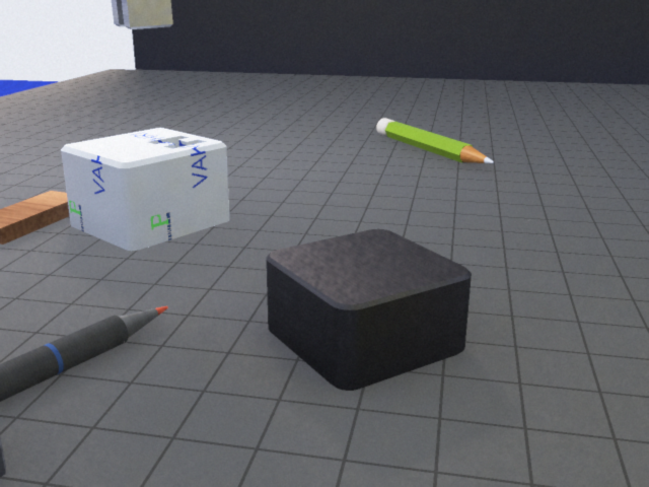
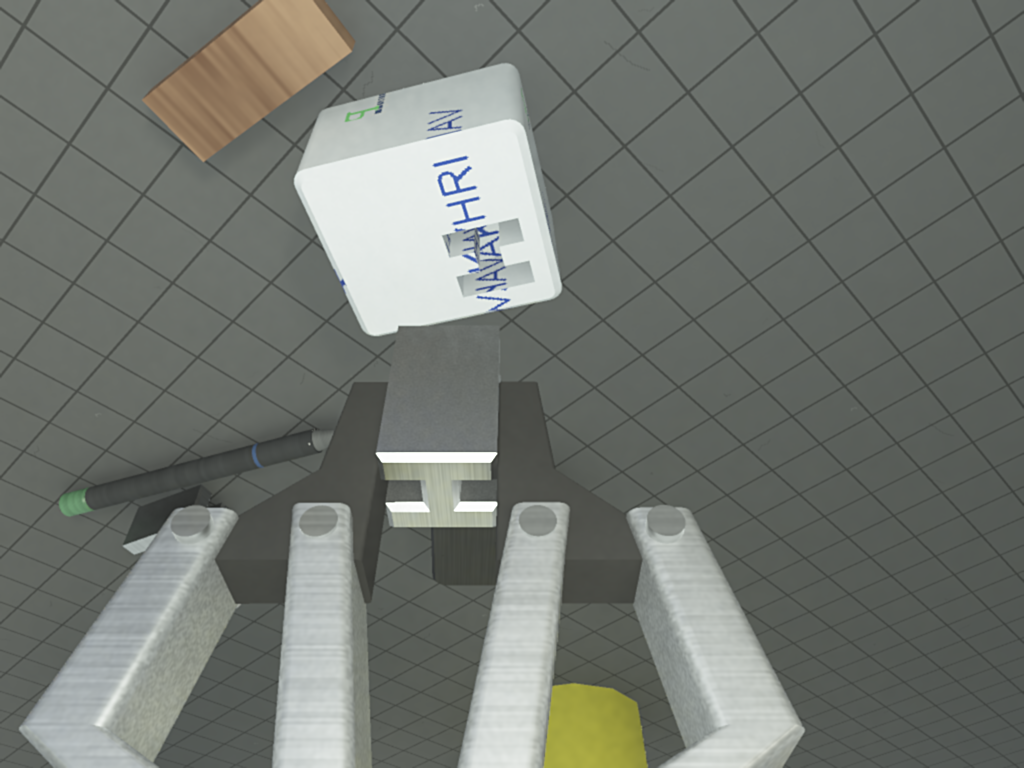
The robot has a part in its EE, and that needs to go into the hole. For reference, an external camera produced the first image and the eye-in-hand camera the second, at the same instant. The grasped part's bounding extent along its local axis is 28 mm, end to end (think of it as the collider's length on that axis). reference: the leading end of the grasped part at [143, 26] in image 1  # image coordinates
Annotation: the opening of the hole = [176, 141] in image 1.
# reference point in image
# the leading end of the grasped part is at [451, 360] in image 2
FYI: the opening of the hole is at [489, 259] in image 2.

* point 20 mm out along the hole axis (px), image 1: [172, 87]
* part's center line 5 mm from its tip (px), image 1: [141, 11]
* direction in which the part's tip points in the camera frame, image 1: [0.01, 0.92, 0.39]
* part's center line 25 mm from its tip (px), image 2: [441, 479]
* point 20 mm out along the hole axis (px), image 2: [490, 317]
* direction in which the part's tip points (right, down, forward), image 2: [0.00, -0.69, 0.73]
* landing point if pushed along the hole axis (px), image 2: [457, 229]
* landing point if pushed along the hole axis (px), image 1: [153, 140]

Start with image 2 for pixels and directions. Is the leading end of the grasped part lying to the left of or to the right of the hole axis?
left

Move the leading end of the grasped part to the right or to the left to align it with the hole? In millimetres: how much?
right, 6.7 mm

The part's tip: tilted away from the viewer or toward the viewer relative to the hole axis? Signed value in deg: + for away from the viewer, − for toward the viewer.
-1.3

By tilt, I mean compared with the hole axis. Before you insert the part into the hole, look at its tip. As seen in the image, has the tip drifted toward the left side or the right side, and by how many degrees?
The right side, 1.8 degrees

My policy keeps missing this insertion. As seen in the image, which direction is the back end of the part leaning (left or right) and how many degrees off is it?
Left, 1.8 degrees

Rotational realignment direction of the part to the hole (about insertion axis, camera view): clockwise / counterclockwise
counterclockwise

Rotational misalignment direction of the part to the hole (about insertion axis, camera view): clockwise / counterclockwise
clockwise

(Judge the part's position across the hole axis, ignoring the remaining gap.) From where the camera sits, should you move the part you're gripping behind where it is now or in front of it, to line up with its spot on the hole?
Behind

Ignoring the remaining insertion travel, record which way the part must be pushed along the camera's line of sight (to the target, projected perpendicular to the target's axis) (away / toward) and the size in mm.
Away, 6.9 mm

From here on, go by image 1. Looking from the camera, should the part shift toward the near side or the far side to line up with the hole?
Near side

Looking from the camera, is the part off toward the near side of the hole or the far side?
Far side

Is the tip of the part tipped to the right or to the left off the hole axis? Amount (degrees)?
right, 1.3°
